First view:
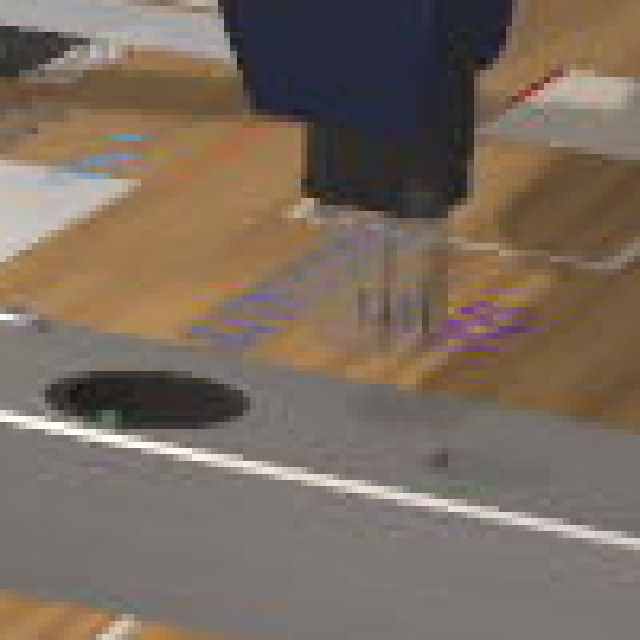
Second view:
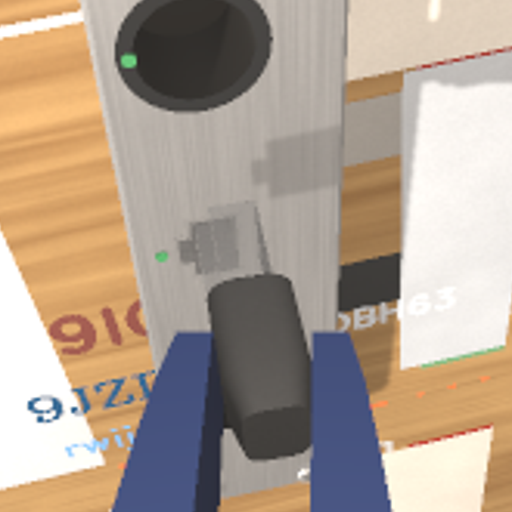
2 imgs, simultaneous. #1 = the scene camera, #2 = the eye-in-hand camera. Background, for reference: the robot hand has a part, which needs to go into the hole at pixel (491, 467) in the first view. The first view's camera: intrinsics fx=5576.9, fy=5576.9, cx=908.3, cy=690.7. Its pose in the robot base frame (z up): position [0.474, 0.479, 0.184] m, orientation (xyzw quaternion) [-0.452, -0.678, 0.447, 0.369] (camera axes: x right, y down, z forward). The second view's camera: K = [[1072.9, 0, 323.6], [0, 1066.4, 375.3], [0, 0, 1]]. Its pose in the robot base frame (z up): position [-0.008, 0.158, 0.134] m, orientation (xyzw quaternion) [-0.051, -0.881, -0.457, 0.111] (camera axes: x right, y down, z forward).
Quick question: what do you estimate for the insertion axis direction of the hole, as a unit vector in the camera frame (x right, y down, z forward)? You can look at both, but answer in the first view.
[-0.10, 0.94, 0.33]

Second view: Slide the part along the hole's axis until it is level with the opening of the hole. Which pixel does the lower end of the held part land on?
(220, 181)

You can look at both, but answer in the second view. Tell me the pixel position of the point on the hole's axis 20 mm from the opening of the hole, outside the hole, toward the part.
(240, 344)

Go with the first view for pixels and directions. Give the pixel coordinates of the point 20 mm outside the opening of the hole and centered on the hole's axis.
(506, 273)

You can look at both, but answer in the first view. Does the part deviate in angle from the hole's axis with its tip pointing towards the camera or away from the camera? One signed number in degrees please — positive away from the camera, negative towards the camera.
2

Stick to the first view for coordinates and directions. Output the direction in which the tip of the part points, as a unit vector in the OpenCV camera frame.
[-0.08, 0.93, 0.37]

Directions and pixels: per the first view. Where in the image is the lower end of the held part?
(378, 341)

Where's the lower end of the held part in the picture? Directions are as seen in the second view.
(234, 230)

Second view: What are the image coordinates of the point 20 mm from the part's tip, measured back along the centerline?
(257, 339)

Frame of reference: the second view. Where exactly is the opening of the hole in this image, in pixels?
(215, 246)

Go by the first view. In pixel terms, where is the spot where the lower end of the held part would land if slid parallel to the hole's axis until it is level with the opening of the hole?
(372, 438)

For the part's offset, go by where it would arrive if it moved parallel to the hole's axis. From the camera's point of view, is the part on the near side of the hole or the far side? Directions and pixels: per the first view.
The far side.

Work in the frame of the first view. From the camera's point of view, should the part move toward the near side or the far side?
Toward the near side.

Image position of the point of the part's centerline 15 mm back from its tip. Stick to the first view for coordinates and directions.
(385, 197)
